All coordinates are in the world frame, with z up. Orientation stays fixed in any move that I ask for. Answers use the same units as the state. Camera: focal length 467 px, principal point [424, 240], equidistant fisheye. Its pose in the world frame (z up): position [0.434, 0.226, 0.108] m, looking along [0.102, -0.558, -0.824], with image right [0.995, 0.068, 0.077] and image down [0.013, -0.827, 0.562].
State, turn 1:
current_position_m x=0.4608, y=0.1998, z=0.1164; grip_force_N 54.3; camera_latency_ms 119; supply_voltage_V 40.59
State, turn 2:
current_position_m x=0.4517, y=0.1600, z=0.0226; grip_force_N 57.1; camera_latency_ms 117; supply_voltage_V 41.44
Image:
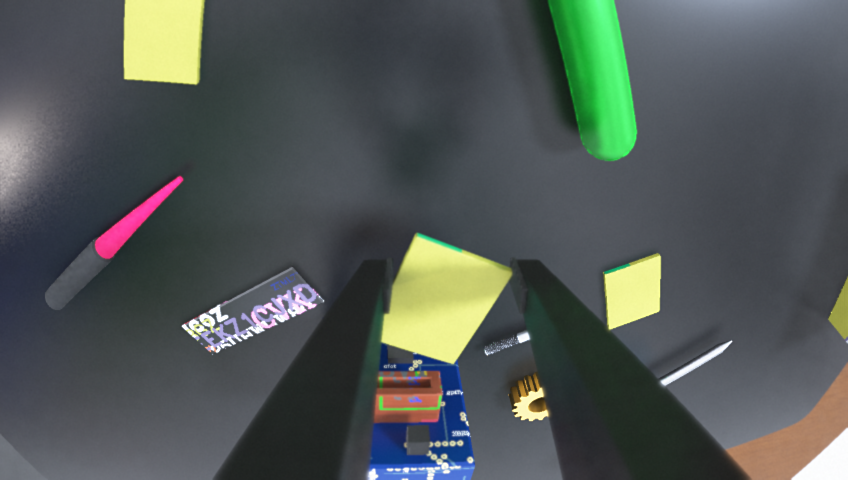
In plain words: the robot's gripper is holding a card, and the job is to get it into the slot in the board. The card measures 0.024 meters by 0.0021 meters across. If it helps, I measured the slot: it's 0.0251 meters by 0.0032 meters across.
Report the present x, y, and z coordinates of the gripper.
x=0.4517, y=0.1600, z=0.0226
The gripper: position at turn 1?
x=0.4608, y=0.1998, z=0.1164
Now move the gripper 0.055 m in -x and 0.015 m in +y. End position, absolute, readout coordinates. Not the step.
x=0.3967, y=0.1750, z=0.0226
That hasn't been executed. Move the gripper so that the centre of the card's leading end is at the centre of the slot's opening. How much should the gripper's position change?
x=-0.0062, y=-0.0152, z=-0.0008
